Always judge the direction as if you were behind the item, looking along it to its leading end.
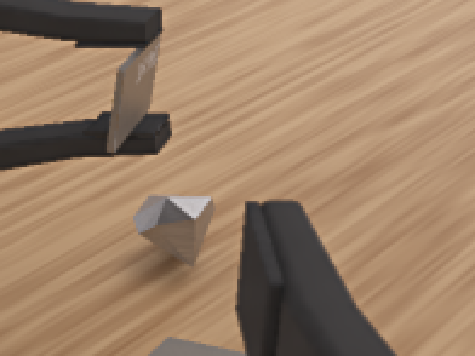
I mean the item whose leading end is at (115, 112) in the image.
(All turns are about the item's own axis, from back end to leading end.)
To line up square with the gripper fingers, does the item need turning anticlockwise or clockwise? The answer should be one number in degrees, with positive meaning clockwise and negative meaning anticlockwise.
13.9
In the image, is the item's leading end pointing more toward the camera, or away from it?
Toward
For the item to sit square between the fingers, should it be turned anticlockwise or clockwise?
Clockwise
